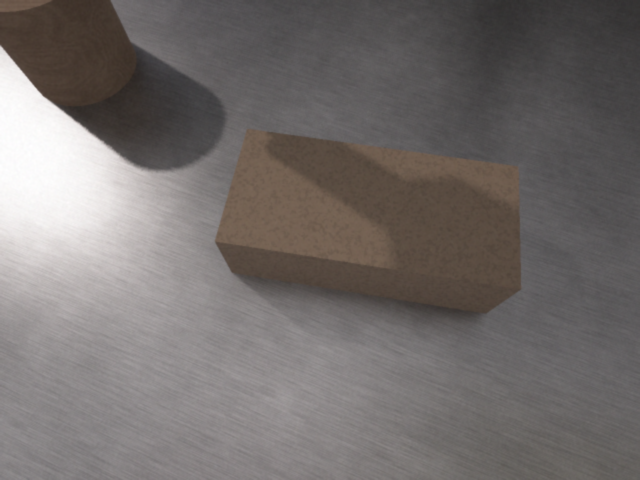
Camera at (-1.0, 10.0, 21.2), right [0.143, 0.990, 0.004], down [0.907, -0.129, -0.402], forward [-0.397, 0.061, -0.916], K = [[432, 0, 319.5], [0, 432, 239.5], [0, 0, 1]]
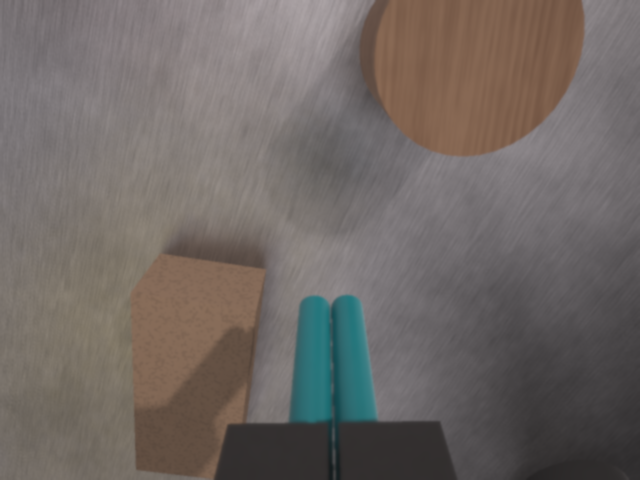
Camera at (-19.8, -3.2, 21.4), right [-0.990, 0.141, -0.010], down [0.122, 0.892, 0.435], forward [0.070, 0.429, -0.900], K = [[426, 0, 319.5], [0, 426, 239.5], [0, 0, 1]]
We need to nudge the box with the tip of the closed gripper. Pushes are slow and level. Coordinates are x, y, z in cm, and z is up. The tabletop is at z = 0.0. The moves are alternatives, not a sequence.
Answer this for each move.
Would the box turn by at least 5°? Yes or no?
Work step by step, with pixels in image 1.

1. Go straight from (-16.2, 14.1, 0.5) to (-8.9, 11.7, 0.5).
Center of mass: (368, 222)
Path: (349, 137) to (329, 257)
Looking along the push, its line passes 1.7 cm right of the center of mass.
Pushing on the right turns it counterclockwise.
Answer: Yes

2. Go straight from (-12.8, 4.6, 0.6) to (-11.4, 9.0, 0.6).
Center of mass: (368, 222)
Path: (187, 207) to (271, 219)
The line of the push goes through the center of mass.
That leaves almost no lever to turn it.
Answer: No

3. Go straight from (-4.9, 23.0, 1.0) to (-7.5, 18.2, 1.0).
Center of mass: (368, 222)
Path: (572, 299) to (461, 262)
The line of the push goes through the center of mass.
That leaves almost no lever to turn it.
Answer: No
